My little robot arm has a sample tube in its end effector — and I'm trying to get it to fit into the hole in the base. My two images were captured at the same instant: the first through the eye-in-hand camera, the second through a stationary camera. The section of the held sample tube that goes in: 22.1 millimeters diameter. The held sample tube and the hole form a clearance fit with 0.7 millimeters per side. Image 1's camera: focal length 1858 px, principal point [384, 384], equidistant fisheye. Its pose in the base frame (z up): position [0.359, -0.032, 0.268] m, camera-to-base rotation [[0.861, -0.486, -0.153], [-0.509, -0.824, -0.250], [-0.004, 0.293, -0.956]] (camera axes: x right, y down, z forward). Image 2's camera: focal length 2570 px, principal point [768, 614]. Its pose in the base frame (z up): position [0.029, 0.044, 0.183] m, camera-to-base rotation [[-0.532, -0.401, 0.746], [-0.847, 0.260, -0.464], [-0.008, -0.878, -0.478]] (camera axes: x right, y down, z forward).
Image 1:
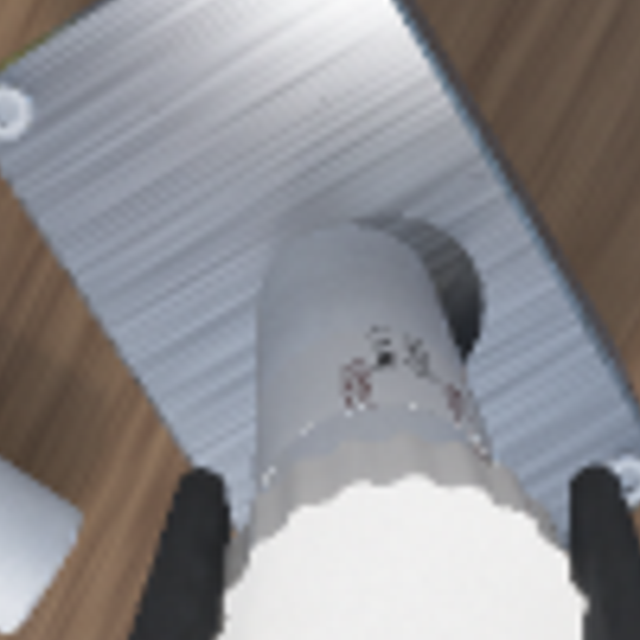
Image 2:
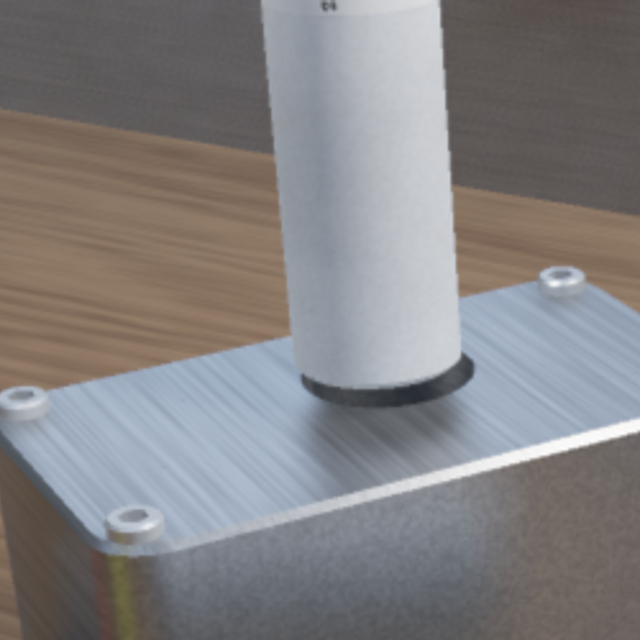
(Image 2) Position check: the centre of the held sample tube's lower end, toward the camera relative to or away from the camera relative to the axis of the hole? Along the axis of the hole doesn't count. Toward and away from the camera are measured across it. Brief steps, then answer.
Image 2: tip at [378, 363], hole at [388, 372]
Image 1: tip at [347, 311], hole at [390, 307]
Let g be the gap along the axis, d the offset away from image 2's camera, and s the offset to the right in image 2
s ≈ -1.2 mm
In image 2 it looks 1.3 mm out along the axis: 0.92 g + 0.39 d = 1.3
In image 1 it looks -5.3 mm across the axis (right is positive): 0.99 d + 0.14 s = -5.3
Solving: g = 3.6 mm, d = -5.2 mm
So: Toward

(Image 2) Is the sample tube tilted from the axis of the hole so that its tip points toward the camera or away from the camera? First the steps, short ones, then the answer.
Tip at [378, 363]
30 mm back along its center line: [361, 141]
If it were straight, that would be at [359, 145]
The difference has a component of 4.8 px away from the camera
At about 2.45 px/mm, that's 4.8 / 2.45 = 2.0 mm
Its rear end leans asin(2.0 / 30) = 4° that way, so its tip points toward the camera
So: Toward

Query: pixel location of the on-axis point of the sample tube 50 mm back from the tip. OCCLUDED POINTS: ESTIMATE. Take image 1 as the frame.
[369, 443]

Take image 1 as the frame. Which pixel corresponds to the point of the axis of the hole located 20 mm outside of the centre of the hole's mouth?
[390, 352]

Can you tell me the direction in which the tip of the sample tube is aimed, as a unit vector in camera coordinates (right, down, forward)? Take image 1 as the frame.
[-0.06, -0.29, 0.95]

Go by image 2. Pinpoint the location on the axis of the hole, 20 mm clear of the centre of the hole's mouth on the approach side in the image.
[376, 232]

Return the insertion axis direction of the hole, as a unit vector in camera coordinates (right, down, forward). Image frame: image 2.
[0.01, 0.88, 0.48]

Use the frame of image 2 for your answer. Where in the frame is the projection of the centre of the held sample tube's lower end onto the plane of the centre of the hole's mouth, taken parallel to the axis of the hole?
[380, 388]

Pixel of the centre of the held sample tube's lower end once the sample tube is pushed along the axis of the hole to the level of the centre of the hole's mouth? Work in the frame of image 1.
[347, 303]

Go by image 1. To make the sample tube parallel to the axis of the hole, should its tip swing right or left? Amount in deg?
Right, 4 deg

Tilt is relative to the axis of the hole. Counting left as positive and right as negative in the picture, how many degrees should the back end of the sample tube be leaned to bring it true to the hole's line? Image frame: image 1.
4°

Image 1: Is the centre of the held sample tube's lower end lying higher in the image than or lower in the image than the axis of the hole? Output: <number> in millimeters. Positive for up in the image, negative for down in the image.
0.5
